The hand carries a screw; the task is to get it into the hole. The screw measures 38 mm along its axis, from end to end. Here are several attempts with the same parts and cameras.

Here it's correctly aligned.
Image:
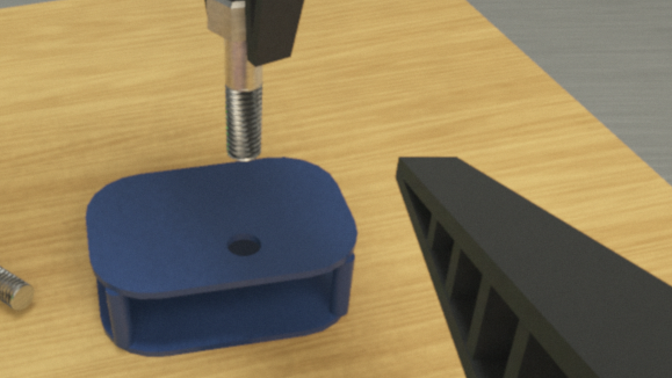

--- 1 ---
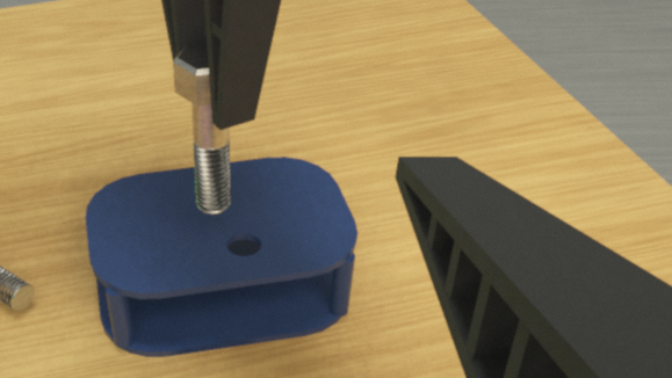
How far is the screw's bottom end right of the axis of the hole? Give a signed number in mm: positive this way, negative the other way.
-7.1

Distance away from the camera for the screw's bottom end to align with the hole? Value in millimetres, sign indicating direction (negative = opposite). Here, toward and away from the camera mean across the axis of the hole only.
3.4

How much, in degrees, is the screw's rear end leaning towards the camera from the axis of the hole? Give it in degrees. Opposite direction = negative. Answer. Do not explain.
0

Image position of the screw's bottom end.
[213, 203]

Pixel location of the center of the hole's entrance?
[244, 244]

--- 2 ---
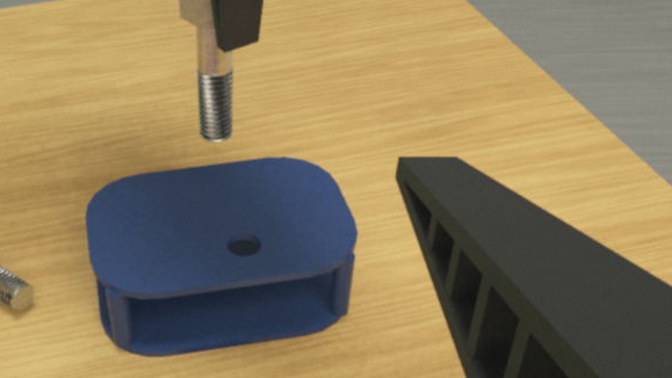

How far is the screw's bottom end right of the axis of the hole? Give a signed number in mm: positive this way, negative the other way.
-6.3

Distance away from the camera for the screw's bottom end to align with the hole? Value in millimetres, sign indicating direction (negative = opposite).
-11.4

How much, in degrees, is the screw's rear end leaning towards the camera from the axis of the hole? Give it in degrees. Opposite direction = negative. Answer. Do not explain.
1

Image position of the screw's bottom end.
[216, 133]

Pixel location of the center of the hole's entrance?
[244, 244]
